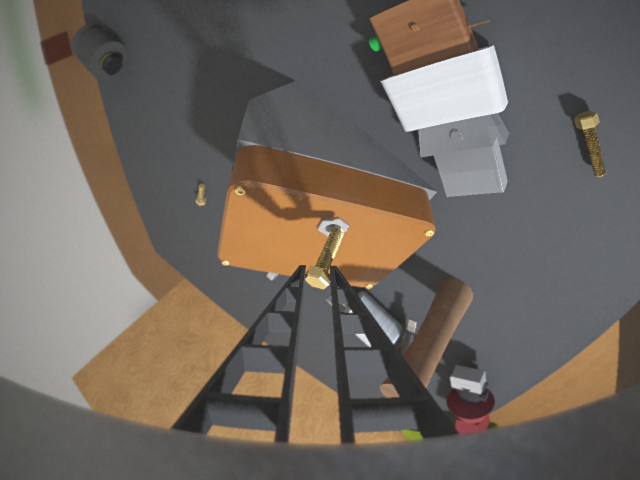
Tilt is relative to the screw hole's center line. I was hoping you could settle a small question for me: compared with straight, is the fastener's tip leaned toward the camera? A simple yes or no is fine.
No
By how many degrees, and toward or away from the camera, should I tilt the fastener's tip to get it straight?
3 degrees, toward the camera.
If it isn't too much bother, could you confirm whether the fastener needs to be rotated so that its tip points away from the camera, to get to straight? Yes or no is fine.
No
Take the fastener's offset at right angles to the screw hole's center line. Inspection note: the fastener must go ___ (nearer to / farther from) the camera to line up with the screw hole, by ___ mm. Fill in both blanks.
Farther from, 9.0 mm
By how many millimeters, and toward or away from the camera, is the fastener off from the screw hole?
9.0 mm toward the camera.
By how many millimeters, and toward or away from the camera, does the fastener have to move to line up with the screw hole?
9.0 mm away from the camera.
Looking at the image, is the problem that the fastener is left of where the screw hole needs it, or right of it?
It's right of it.
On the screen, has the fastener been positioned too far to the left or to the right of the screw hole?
It has been positioned too far to the right.
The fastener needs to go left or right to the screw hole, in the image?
Left
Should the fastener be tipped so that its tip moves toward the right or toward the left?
Its tip should move toward the left.
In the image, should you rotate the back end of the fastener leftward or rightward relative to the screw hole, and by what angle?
Rightward, 20°
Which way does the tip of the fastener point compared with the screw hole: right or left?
Right
